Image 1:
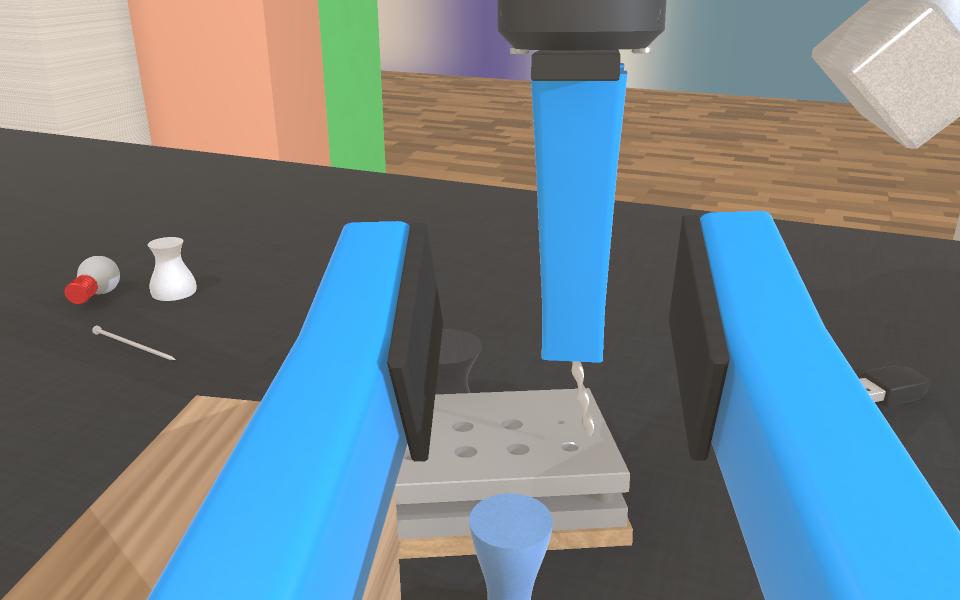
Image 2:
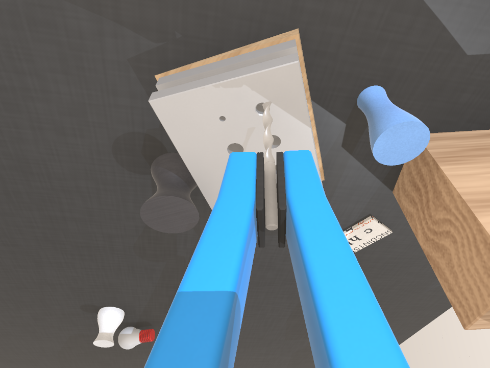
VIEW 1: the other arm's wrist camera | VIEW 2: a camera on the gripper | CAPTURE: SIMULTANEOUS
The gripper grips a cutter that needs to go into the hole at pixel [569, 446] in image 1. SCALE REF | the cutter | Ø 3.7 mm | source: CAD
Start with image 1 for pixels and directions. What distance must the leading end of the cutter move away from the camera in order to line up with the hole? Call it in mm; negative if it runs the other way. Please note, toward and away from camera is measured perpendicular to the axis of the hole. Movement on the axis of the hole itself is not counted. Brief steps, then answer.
Image 1: leading end at [589, 433], hole at [569, 446]
Image 2: leading end at [266, 103], hole at [262, 109]
Let g be the gap along the axis, d the offset away from image 1's camera, and s the offset to the right in image 1
s ≈ 6.3 mm
In image 1 it looks 4.5 mm out along the axis: 0.87 g + 0.49 d - 0.01 s = 4.5
In image 2 it looks 1.7 mm across the axis (right is positive): -1.0 d - 0.05 s = 1.7
Solving: g = 6.4 mm, d = -2.0 mm
Final answer: 2.0

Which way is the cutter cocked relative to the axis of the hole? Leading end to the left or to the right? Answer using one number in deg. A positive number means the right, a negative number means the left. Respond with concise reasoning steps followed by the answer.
Leading end at [589, 433]
20 mm back along its center line: [579, 378]
If it were straight, that would be at [592, 377]
The difference has a component of 13.2 px to the left
At about 3.19 px/mm, that's 13.2 / 3.19 = 4.1 mm
Its rear end leans asin(4.1 / 20) = 12° that way, so its leading end points to the right
Final answer: 12

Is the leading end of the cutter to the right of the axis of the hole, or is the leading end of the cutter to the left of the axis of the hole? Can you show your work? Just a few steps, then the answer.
Leading end at [589, 433], hole at [569, 446]
Gap along the axis ≈ 6.3 mm
Pushed straight in, it lands at [589, 451]
Its miss has a component of 19.4 px to the right
Scale that way ≈ 3.07 px/mm
Offset = 19.4 / 3.07 = 6.3 mm
Final answer: right
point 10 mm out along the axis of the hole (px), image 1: [570, 419]
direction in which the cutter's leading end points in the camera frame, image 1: [0.21, 0.93, 0.32]
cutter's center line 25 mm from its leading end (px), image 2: [269, 157]
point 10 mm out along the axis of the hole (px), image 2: [262, 123]
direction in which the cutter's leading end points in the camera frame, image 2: [0.01, -0.84, 0.54]
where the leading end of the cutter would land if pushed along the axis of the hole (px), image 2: [266, 94]
